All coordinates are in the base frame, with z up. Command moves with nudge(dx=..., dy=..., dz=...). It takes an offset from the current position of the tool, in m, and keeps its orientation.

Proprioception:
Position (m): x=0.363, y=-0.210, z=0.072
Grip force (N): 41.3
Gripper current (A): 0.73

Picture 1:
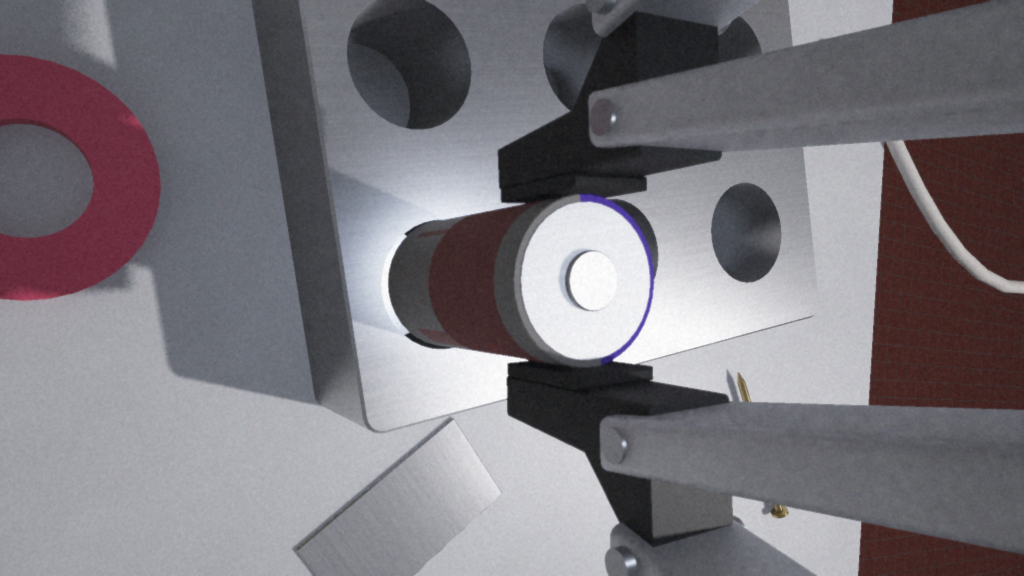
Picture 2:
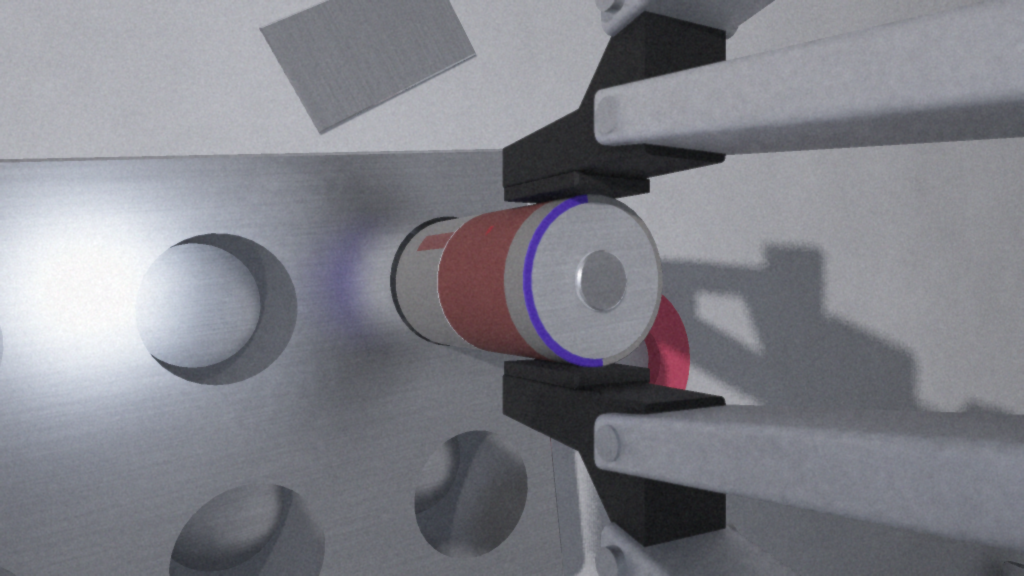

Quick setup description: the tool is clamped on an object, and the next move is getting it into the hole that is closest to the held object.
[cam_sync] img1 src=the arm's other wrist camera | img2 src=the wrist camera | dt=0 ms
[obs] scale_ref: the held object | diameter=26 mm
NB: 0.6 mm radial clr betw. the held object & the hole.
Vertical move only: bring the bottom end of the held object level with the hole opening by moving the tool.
nudge(dx=0.000, dy=0.000, dz=-0.001)
